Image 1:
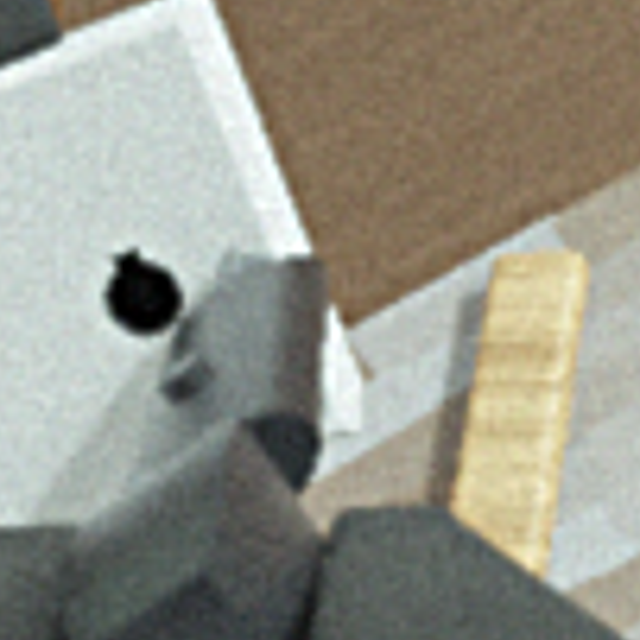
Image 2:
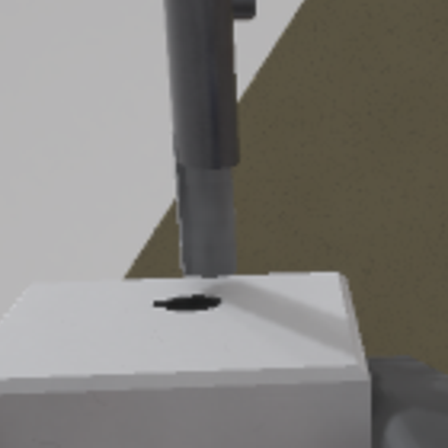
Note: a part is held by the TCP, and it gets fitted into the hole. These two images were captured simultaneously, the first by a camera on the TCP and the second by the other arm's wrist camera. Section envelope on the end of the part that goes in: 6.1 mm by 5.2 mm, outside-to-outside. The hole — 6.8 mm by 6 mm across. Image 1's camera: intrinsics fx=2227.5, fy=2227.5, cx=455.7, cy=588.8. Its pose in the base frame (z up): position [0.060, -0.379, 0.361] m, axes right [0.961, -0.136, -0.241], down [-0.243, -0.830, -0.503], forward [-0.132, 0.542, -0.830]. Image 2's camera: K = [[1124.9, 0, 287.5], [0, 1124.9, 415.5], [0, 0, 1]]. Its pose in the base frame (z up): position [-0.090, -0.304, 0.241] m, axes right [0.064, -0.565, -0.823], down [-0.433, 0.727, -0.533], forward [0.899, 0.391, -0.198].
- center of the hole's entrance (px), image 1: (143, 298)
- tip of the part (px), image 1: (254, 284)
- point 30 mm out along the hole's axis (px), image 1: (100, 398)
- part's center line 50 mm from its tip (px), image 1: (219, 468)
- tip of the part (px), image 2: (213, 272)
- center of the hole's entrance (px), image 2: (192, 303)
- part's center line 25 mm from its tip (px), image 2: (199, 32)
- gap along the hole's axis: 1.0 mm
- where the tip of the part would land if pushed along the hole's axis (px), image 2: (214, 281)
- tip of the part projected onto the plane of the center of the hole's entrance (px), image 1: (255, 281)
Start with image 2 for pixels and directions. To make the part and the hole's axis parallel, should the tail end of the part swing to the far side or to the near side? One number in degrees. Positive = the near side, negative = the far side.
0
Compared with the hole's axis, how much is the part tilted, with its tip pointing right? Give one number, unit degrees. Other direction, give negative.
0
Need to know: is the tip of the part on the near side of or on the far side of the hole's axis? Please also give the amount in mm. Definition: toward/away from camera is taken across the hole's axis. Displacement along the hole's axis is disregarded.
far side, 8.6 mm
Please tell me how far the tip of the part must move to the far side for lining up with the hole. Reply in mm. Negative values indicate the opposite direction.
-8.6
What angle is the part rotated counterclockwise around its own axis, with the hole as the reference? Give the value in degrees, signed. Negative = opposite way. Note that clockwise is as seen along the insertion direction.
+14
